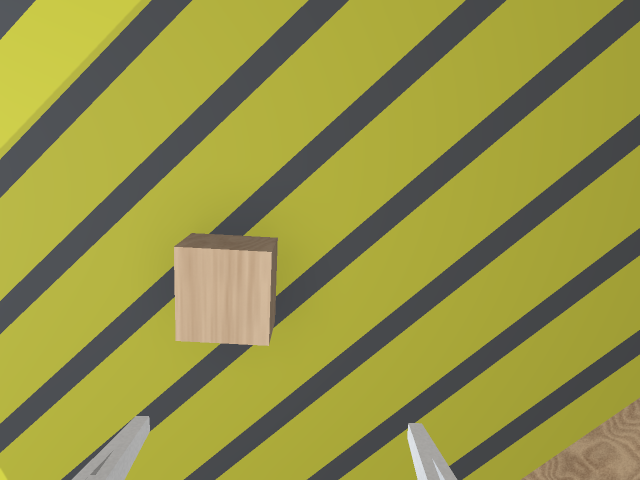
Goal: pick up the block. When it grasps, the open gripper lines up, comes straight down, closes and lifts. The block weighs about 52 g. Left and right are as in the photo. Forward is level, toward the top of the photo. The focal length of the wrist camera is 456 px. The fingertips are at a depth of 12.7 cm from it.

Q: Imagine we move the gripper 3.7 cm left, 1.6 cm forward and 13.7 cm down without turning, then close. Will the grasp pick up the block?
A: Yes
